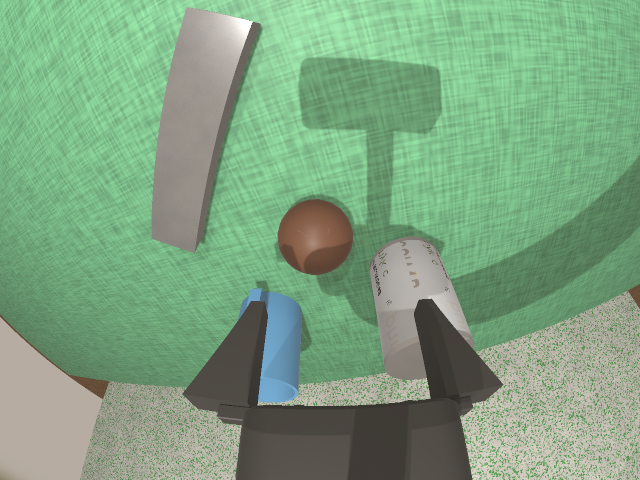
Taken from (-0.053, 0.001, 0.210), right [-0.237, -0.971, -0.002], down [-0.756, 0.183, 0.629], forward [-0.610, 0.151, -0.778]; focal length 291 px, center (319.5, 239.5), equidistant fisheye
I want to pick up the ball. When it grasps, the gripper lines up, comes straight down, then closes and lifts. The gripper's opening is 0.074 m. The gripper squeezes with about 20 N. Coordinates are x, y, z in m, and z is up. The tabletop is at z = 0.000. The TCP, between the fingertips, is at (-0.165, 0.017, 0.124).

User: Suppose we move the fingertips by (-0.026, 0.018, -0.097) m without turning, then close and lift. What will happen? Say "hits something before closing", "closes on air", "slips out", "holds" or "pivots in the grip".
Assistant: holds

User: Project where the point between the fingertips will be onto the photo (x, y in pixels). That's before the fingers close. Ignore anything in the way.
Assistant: (319, 233)
